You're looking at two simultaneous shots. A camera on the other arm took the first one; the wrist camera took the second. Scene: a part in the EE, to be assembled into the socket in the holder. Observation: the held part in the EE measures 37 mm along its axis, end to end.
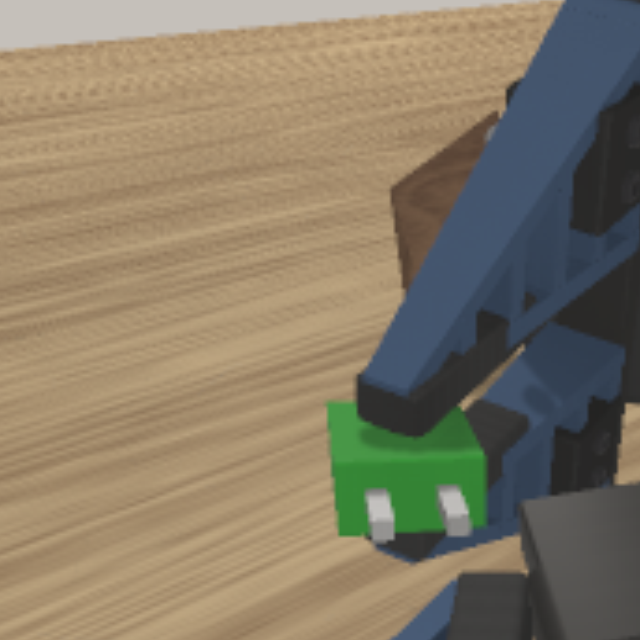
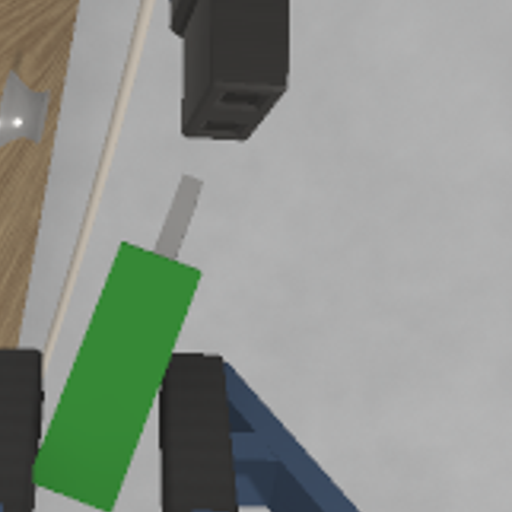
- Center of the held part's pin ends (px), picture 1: (421, 528)
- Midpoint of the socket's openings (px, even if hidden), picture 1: (587, 513)
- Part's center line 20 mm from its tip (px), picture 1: (404, 469)
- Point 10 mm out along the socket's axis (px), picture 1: (566, 457)
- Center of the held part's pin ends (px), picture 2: (189, 191)
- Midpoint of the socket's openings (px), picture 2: (230, 116)
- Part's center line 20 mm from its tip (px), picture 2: (126, 354)
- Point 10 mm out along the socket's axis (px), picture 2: (229, 218)
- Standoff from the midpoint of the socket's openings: 2.8 mm
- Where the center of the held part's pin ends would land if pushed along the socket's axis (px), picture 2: (190, 167)
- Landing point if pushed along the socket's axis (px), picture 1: (425, 545)
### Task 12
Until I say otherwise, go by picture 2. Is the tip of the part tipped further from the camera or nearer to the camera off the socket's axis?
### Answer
Further
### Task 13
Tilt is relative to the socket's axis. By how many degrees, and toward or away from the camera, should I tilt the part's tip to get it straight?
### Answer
4 degrees, toward the camera.
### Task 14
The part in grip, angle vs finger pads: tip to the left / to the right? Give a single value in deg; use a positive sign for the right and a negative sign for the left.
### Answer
19
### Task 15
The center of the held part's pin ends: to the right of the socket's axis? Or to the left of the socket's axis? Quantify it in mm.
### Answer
4.1 mm left
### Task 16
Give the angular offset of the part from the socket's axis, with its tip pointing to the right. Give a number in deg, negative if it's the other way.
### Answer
19
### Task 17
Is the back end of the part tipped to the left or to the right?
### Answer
left
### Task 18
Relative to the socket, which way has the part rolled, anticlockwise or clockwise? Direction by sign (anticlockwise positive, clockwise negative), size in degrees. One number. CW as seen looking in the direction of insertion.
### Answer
6
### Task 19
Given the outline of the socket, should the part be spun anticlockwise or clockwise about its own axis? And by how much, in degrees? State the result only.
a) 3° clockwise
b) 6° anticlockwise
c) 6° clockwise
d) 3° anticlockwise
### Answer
c
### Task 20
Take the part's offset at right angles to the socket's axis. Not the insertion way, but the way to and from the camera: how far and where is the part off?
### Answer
17.1 mm too far from the camera
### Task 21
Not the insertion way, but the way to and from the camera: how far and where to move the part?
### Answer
17.1 mm closer to the camera
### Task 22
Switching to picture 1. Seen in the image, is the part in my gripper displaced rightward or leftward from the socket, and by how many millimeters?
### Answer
Leftward, 17.5 mm
